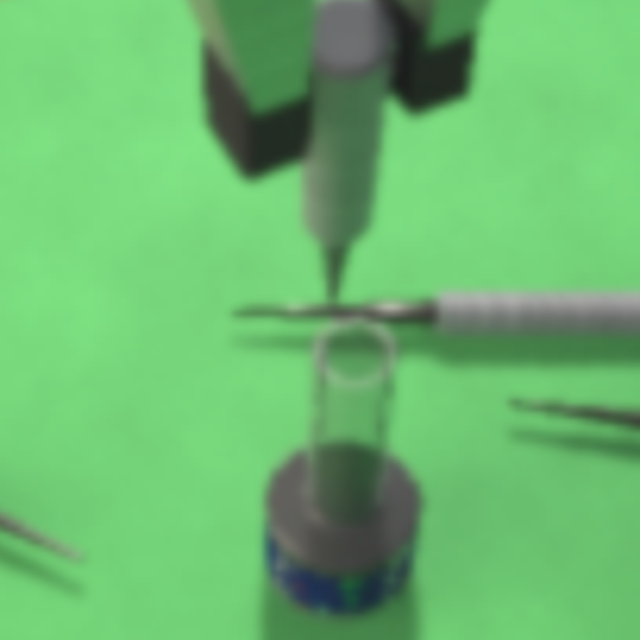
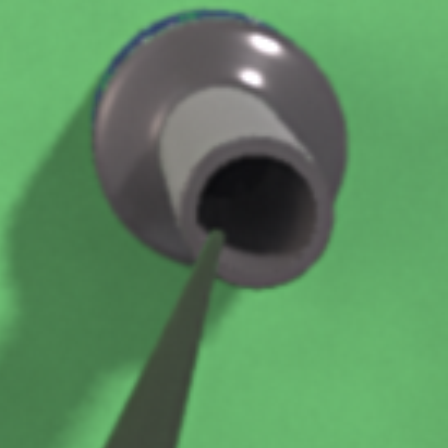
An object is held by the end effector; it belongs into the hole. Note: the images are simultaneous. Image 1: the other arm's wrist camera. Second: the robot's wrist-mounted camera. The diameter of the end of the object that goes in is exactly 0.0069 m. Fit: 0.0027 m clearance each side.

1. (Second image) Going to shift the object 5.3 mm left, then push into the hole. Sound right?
Not yet. That move goes the wrong way. Tilt the object's back end 13° right and 18° up in the image, pivoting on its tip. Move the object 5.3 mm right. Then slide it straight in.
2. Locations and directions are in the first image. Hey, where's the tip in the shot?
[332, 299]
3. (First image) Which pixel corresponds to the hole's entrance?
[355, 351]
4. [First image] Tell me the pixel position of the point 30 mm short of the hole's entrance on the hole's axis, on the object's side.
[363, 248]
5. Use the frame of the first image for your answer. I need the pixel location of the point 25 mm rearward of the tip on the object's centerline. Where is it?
[334, 259]
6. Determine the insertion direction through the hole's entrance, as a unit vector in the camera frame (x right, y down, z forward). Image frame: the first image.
[0.00, 0.60, 0.80]
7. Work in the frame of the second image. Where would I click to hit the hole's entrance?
[256, 213]
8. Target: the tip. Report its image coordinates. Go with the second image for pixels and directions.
[217, 236]
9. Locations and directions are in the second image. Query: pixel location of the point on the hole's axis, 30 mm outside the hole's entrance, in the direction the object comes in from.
[287, 271]
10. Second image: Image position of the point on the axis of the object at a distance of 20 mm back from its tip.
[177, 347]
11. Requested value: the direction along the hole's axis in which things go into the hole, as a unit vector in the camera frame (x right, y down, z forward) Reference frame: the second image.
[0.06, 0.01, 1.00]
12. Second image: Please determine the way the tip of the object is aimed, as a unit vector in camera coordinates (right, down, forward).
[0.29, -0.29, 0.91]
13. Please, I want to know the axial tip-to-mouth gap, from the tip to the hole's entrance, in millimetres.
18.6
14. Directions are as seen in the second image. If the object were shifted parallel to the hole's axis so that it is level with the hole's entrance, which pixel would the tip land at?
[204, 204]
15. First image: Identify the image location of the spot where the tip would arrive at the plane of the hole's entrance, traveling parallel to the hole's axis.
[328, 361]
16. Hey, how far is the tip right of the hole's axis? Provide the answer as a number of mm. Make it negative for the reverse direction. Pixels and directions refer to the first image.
-4.7
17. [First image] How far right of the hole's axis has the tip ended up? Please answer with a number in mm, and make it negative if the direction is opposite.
-4.7
